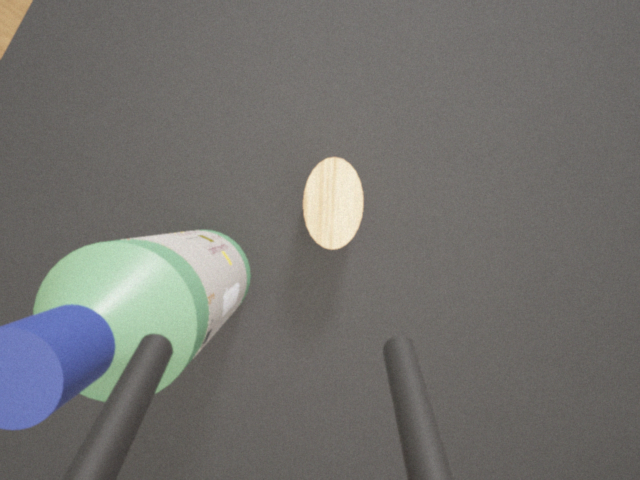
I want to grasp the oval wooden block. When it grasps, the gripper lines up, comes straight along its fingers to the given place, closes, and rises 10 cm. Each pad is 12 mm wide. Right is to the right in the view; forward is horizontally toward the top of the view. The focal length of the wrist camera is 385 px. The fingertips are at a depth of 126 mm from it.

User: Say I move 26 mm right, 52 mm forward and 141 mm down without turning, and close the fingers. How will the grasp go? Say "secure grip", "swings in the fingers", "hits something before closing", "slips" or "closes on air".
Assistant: secure grip
